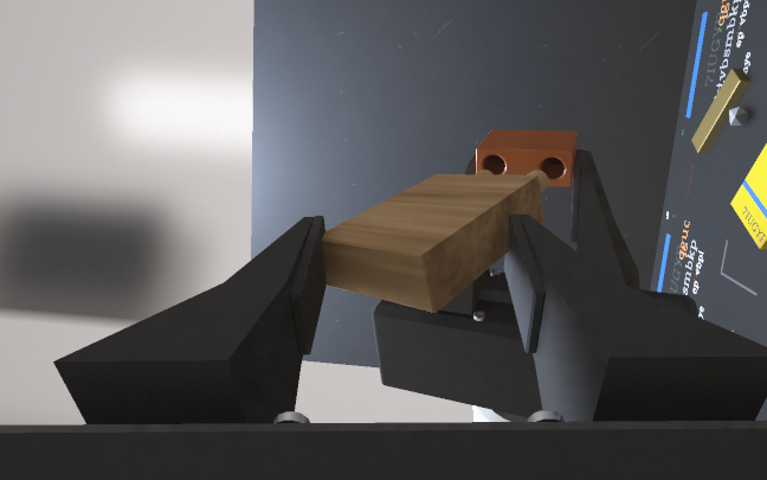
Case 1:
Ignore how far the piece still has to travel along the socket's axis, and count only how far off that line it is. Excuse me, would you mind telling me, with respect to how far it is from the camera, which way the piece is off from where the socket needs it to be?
Too far from the camera
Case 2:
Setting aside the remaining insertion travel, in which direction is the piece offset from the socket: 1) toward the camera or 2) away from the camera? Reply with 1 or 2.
2
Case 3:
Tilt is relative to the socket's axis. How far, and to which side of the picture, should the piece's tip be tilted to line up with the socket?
17° to the left
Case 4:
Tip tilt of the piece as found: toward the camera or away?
As found, the tip is tilted 9° toward the camera.
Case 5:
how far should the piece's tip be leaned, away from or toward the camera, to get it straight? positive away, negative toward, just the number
+9°
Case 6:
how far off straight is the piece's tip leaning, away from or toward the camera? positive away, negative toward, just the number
-9°
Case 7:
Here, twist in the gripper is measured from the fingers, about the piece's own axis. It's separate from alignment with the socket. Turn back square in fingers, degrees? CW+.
+14°
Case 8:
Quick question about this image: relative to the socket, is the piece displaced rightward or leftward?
It's displaced leftward.
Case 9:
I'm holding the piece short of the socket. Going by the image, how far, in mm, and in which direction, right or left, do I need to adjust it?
1 mm, right
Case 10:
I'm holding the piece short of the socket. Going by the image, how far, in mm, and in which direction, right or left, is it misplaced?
1 mm, left
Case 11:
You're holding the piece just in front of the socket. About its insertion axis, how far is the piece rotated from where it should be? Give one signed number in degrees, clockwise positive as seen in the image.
-10°
